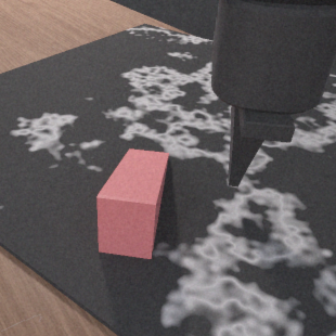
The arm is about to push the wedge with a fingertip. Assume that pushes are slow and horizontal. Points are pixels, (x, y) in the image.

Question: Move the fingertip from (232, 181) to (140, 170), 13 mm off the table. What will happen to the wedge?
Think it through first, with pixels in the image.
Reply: In the image, it goes mostly left.
The center of mass is at (136, 195).
The push's line passes above the center of mass.
Pushing left, above the center of mass, turns it counterclockwise.
Answer: It slides, and turns counterclockwise by about 25° (seen from above).
